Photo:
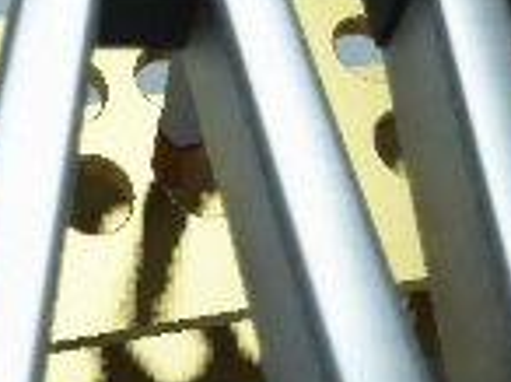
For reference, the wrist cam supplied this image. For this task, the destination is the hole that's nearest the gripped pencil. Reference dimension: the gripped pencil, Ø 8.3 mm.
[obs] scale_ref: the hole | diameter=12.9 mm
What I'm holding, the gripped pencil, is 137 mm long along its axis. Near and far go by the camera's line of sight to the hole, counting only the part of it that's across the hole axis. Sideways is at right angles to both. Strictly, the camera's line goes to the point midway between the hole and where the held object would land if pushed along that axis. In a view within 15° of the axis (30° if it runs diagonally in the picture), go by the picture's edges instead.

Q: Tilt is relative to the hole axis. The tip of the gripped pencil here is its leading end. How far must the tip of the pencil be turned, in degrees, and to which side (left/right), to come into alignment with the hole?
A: 3 degrees, left
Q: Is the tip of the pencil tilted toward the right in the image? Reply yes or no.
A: yes
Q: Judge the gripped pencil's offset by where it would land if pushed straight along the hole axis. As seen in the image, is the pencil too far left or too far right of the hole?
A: Too far left
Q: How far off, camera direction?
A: 3.3 mm too close to the camera.
